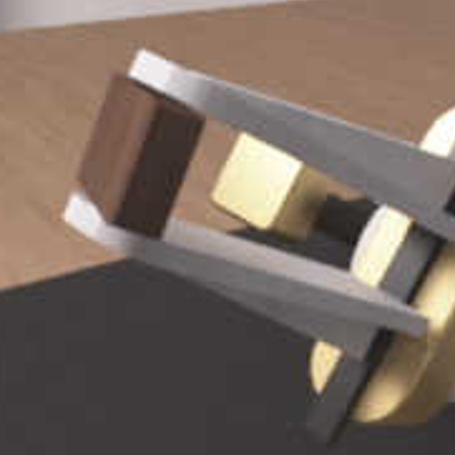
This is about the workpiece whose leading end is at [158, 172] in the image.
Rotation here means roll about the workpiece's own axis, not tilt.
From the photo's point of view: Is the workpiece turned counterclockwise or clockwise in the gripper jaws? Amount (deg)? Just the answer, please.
6° counterclockwise

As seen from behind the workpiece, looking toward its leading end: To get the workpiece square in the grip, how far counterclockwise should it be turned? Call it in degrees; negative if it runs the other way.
6

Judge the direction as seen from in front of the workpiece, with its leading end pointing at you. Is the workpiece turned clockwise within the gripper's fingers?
no

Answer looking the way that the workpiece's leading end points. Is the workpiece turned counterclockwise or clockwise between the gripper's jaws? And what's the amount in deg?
6° clockwise
